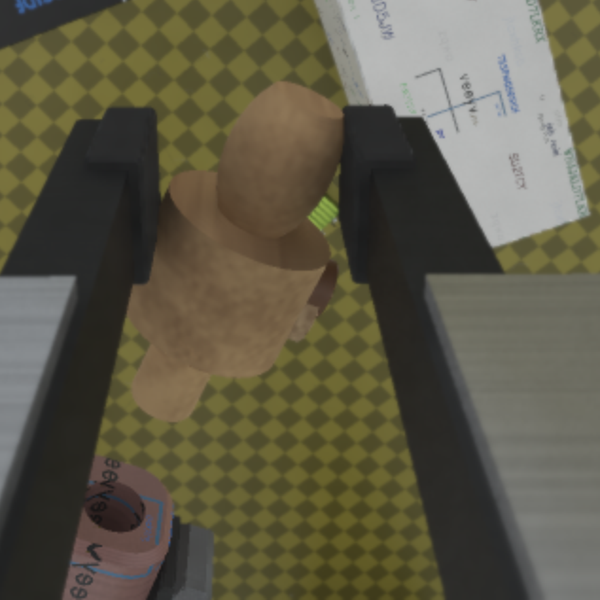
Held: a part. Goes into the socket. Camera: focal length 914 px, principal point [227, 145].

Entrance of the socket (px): [114, 505]
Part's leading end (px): [161, 399]
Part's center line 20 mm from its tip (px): [218, 283]
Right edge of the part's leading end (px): [189, 412]
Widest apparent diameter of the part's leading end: 63 px
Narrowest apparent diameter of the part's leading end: 38 px

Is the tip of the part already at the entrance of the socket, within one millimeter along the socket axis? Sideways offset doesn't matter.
No
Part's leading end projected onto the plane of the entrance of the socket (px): [110, 523]

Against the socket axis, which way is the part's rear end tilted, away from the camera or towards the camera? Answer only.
Away

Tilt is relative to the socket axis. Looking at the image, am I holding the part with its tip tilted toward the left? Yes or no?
Yes

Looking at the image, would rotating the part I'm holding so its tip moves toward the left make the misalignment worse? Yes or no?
Yes

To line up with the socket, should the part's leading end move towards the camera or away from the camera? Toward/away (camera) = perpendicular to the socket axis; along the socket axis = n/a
Away

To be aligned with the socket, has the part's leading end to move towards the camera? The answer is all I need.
No
